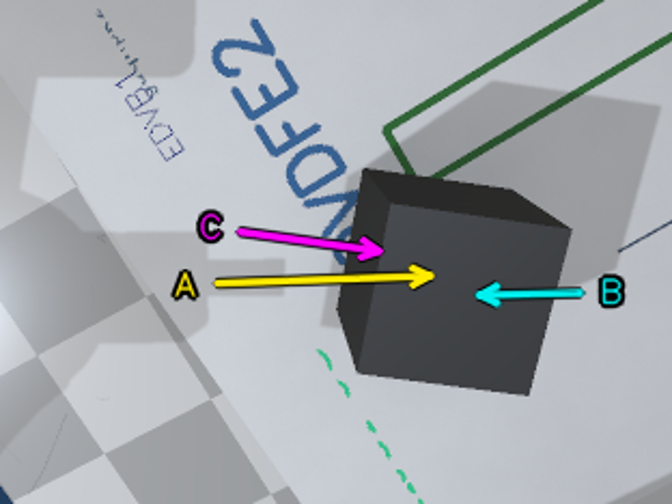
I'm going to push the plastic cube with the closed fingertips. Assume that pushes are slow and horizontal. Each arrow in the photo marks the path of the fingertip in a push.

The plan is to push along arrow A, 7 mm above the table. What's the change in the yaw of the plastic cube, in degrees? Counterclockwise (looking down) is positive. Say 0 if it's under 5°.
32
